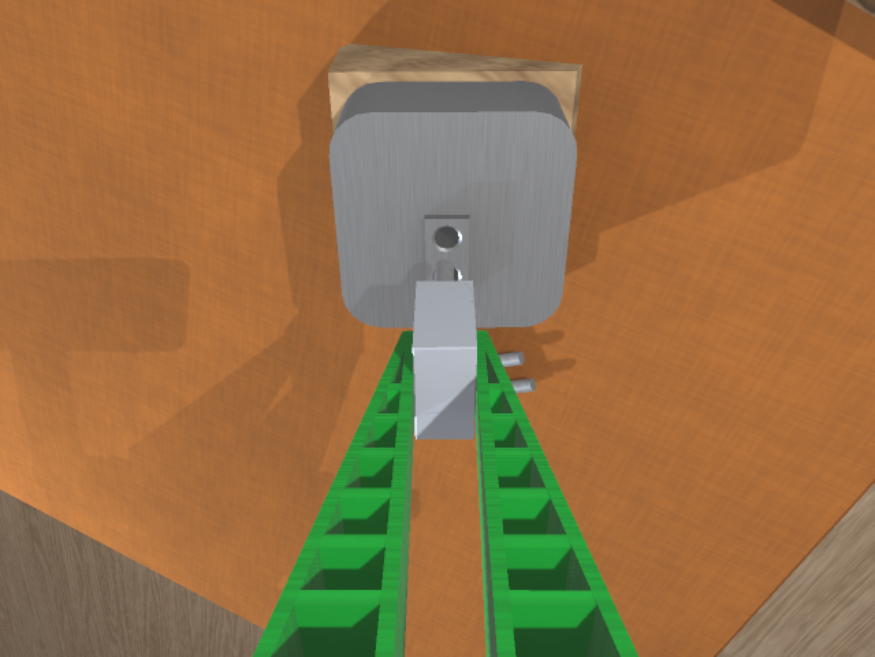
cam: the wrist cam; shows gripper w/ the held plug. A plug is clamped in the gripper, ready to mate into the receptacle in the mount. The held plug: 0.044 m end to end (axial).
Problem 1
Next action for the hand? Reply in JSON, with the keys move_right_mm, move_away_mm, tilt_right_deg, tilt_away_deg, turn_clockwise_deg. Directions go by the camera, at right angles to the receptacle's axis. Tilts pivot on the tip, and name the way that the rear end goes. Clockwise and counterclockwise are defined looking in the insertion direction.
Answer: {"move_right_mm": 0.6, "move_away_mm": -0.7, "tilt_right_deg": 0, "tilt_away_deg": 0, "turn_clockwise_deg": 0}
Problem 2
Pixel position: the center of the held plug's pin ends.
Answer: (444, 287)
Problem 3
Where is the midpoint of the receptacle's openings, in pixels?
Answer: (446, 258)
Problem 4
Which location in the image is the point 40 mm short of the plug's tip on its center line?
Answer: (444, 384)
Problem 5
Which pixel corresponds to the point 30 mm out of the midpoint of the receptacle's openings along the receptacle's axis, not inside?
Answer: (447, 318)
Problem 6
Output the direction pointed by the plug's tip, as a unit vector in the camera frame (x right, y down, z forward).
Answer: [0.01, -0.55, 0.83]
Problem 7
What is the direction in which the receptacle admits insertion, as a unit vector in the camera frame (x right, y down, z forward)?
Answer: [0.01, -0.55, 0.83]
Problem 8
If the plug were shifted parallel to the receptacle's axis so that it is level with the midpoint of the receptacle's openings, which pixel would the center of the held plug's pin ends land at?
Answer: (444, 260)
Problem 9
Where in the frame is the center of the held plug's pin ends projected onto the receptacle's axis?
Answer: (447, 284)
